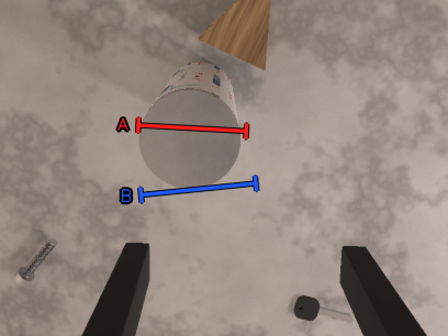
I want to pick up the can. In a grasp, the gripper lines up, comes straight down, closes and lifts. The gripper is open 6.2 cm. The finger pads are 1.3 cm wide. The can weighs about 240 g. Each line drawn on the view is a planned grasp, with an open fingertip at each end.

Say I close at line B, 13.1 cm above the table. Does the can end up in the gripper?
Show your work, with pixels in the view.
Open fingertips: [141, 194] and [255, 183]
Way in: clear.
The fingers overlap it by 0.3 cm from their tips.
They meet a corner or a slope.
That's too steep for friction to hold.
Answer: No
